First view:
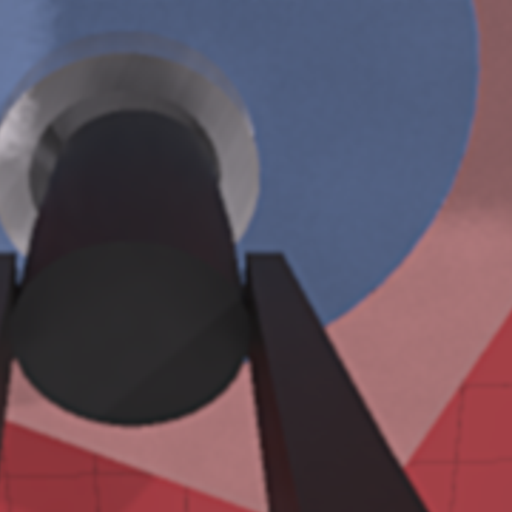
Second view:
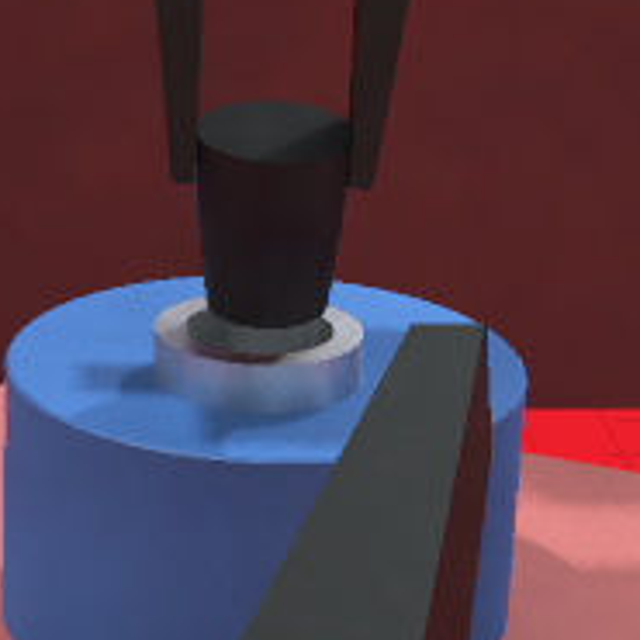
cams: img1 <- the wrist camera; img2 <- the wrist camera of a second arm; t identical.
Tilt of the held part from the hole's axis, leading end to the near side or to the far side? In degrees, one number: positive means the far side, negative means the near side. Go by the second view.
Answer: 8
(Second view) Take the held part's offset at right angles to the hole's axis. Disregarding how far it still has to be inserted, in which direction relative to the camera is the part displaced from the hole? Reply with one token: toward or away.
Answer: away
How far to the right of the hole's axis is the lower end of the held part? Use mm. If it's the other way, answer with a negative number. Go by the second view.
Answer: 0.8
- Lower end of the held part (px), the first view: (134, 179)
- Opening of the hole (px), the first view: (124, 180)
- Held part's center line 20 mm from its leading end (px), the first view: (130, 309)
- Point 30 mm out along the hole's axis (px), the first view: (123, 343)
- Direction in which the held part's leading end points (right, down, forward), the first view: [0.02, -0.56, 0.83]
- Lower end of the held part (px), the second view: (267, 300)
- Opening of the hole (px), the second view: (259, 328)
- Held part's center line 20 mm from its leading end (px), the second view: (273, 159)
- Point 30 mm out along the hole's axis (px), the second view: (270, 102)
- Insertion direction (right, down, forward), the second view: [-0.10, 0.94, 0.31]
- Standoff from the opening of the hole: 3.2 mm
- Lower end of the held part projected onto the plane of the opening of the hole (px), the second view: (266, 324)
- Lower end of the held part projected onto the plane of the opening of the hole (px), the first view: (134, 166)
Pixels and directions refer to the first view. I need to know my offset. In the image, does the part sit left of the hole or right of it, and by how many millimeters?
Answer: Right of it, 0.9 mm
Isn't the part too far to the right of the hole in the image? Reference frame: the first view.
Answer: Yes
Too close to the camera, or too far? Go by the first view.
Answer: Too close.
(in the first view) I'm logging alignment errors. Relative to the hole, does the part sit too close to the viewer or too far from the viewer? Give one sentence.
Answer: It sits too close to the viewer.
